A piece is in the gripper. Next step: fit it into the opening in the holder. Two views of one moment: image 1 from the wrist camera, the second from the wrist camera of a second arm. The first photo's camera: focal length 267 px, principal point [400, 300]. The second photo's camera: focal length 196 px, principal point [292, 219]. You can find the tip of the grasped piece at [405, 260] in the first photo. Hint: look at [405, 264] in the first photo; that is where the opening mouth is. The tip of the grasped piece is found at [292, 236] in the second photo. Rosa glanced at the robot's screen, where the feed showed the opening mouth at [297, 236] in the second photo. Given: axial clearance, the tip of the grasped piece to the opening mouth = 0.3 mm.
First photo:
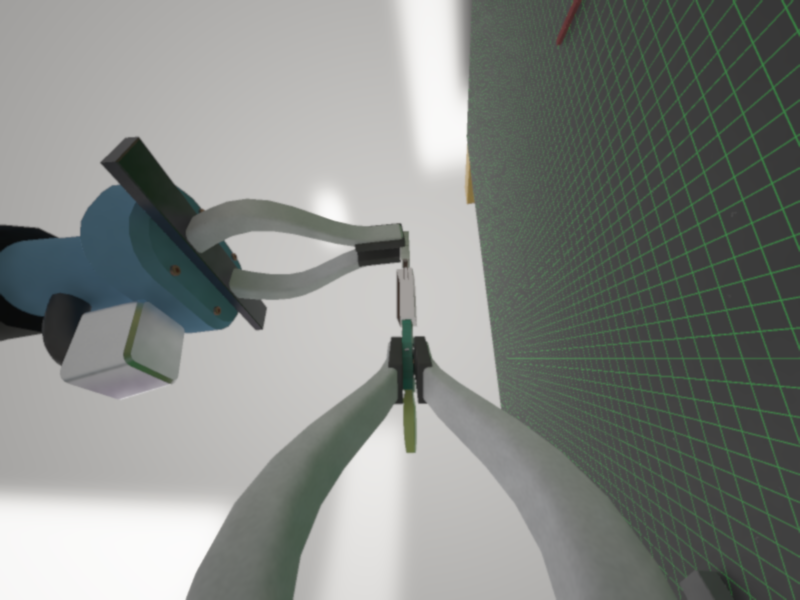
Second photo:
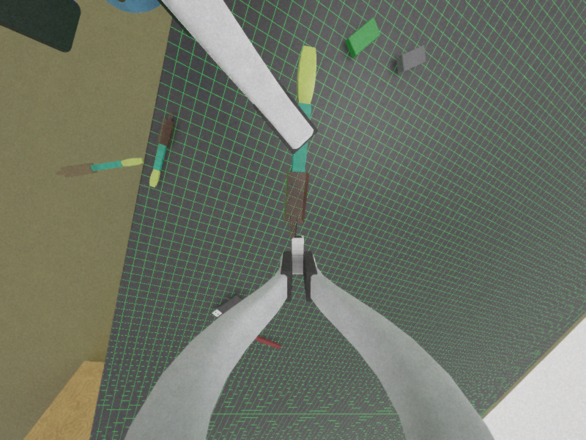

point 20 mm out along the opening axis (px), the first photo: [406, 293]
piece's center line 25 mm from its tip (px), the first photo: [406, 300]
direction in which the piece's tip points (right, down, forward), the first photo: [-0.01, -0.86, 0.51]
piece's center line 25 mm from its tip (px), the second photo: [295, 194]
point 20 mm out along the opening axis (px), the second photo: [298, 203]
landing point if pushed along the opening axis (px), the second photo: [292, 236]
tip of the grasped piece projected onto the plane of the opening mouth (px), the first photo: [405, 259]

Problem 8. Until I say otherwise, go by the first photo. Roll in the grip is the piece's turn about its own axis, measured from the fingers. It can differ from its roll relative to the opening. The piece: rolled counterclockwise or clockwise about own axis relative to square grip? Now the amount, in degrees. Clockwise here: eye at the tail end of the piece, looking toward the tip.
Unclear from this view: probably between 13 deg clockwise and 22 deg counterclockwise. I'd look again from closer, or from another side.

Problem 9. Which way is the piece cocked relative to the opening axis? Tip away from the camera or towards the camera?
towards

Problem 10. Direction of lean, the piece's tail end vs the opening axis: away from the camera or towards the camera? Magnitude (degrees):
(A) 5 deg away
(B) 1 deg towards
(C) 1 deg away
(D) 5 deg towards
A

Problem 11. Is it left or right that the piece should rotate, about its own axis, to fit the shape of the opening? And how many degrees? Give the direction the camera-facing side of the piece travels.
Can't tell exactly from this view: somewhere between 6 deg left and 29 deg right. I'd look again from closer, or from another side.

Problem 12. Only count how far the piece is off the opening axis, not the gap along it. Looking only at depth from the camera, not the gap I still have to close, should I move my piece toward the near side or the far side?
Toward the far side.
